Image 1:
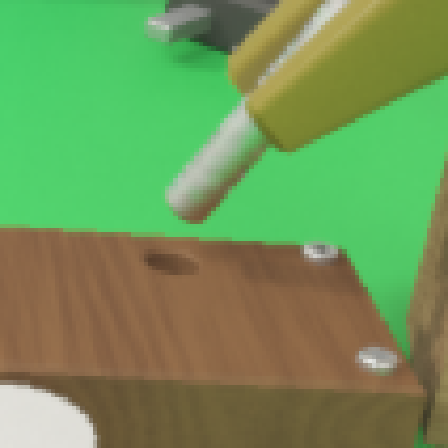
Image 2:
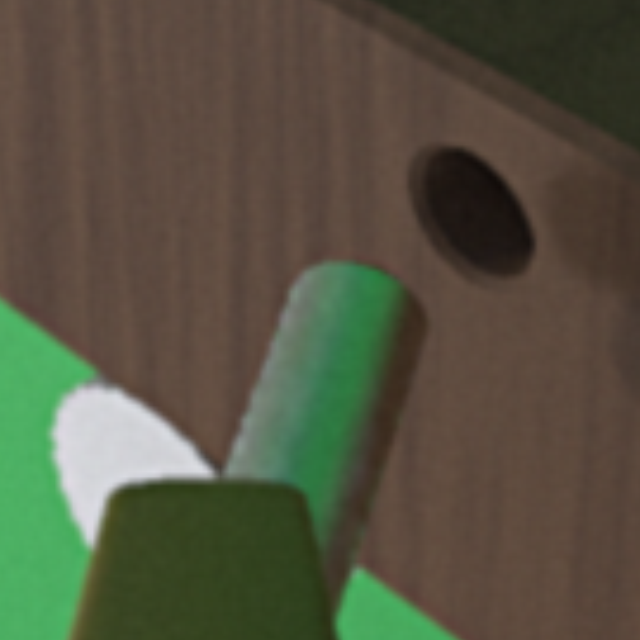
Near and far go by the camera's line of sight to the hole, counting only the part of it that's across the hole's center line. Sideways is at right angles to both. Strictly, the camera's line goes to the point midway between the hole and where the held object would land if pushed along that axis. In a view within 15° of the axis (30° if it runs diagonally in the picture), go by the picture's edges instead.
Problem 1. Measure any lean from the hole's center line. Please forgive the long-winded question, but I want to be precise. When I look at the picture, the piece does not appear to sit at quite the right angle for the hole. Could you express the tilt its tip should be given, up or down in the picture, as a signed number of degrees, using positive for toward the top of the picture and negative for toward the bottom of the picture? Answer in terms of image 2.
-27°
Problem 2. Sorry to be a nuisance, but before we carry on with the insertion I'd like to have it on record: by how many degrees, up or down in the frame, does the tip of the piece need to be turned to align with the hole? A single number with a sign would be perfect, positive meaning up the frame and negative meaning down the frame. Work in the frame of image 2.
-27°
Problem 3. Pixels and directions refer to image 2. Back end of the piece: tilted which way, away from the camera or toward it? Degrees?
Toward the camera, 9°
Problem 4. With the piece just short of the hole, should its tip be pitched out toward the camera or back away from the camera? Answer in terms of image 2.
Out toward the camera
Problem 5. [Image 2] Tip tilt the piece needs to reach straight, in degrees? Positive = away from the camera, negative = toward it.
-9°
